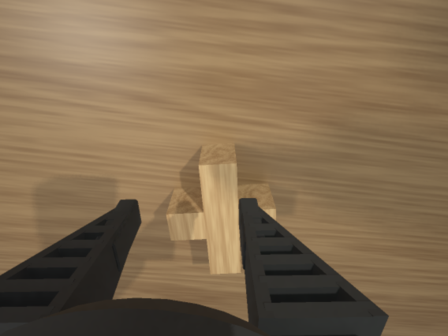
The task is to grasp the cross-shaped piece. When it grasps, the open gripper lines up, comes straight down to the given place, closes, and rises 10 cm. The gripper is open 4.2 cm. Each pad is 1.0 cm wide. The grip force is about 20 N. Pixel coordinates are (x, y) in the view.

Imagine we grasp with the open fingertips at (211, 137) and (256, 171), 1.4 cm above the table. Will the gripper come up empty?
Yes
